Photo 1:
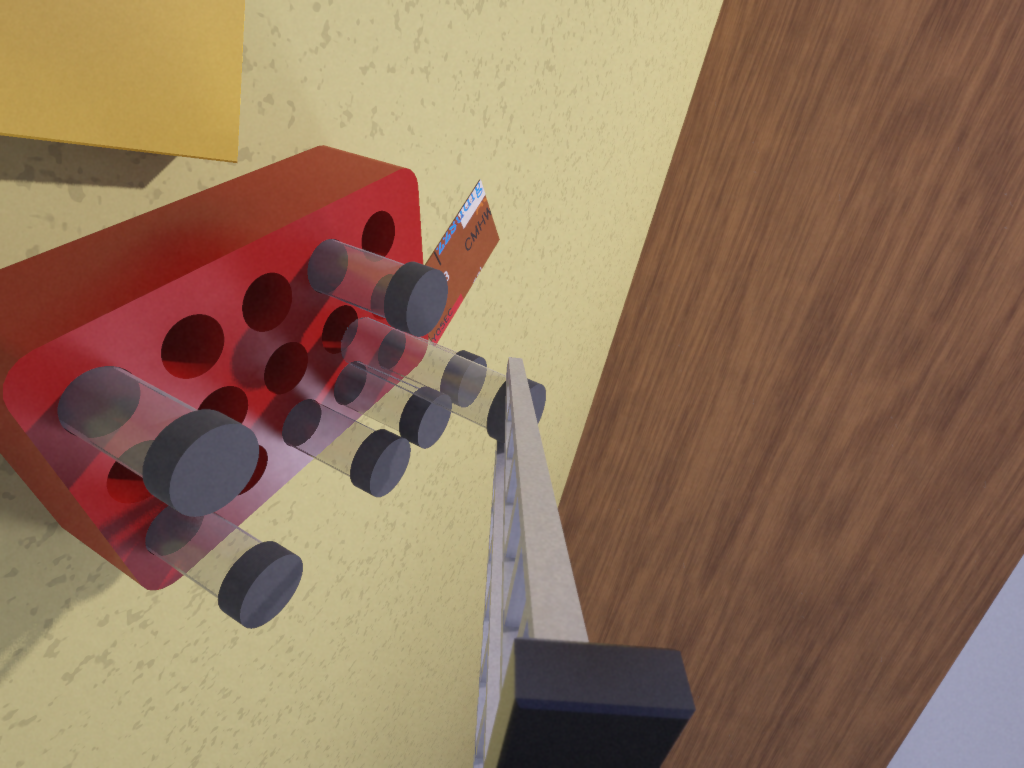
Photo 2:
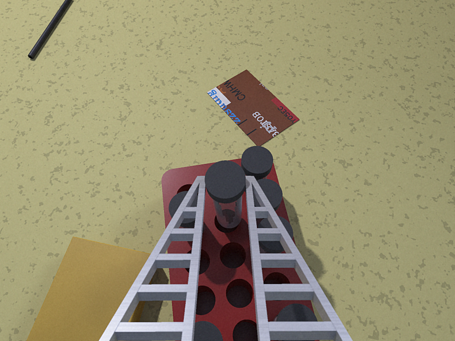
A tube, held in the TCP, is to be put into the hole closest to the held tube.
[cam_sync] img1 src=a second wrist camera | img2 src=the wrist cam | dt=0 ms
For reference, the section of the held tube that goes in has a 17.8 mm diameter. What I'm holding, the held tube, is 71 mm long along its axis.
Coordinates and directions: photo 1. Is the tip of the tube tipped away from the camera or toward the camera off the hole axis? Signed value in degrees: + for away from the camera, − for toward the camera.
4

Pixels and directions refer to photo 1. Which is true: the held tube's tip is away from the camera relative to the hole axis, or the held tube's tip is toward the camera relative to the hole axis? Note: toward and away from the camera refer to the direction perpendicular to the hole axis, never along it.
away

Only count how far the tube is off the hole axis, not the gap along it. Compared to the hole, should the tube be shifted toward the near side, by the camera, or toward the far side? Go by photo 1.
Toward the near side, 2 mm.

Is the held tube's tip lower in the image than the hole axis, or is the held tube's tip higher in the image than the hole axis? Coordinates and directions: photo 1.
lower
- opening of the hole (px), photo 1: (340, 329)
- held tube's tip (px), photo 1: (358, 340)
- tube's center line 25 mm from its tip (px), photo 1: (411, 364)
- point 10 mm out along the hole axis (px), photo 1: (362, 338)
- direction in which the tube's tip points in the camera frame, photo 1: [-0.84, -0.36, 0.41]
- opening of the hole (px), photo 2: (226, 220)
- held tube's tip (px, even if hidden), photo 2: (229, 216)
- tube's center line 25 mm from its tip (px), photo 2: (228, 205)
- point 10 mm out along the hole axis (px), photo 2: (226, 216)
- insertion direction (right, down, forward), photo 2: [0.01, 0.46, 0.89]
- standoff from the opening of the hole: 7 mm
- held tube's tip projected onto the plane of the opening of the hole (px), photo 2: (229, 219)
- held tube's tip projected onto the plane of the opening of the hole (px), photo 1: (342, 333)

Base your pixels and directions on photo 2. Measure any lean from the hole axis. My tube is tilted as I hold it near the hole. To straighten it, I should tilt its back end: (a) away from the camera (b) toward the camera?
a

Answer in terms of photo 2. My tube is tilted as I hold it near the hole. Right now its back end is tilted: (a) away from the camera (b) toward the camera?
b
